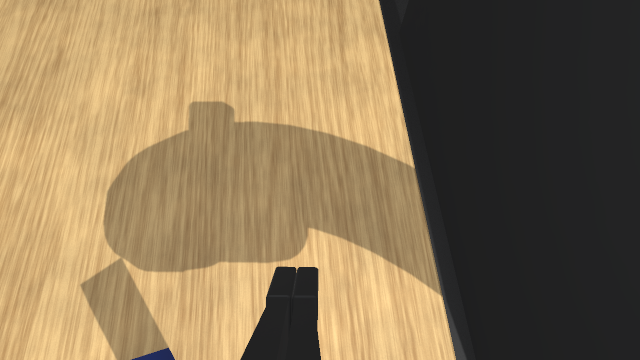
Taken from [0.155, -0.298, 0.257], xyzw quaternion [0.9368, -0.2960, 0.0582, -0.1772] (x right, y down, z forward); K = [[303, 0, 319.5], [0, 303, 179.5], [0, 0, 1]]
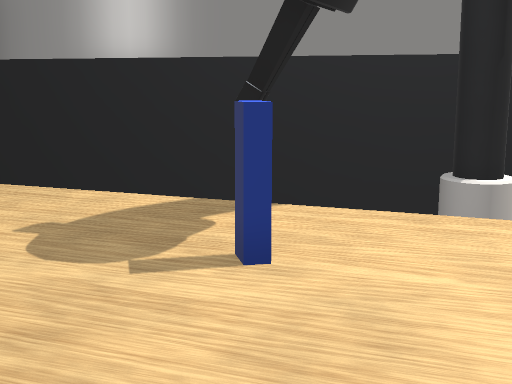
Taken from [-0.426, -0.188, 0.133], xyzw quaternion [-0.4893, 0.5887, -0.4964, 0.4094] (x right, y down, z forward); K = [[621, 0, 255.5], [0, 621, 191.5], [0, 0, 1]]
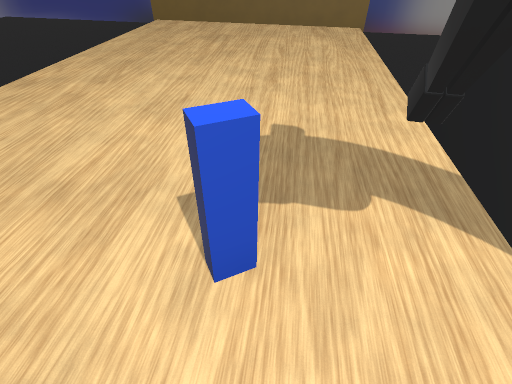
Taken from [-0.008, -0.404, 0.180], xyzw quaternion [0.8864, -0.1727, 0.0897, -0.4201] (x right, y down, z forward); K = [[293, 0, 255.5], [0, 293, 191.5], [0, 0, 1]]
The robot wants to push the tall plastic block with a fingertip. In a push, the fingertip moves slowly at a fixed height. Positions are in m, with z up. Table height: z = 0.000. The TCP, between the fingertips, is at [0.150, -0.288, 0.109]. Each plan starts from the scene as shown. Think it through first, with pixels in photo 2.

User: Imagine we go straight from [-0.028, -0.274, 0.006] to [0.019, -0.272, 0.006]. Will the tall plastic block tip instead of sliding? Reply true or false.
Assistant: Center of mass: [252, 181]
Path: [271, 272] to [255, 254]
The push is 0.006 m up, and the edge of the base is 0.016 m past the center of mass.
Tipping takes table friction over about 2.7, and most tables have less.
Answer: false

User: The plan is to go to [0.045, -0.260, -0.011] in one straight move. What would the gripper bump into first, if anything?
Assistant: Path of the gripper's tip: [246, 109] to [233, 266]
Height above the table: 0.109 m to -0.011 m
After 0.121 m, a finger hits the tall plastic block at [261, 147].
Answer: The tall plastic block
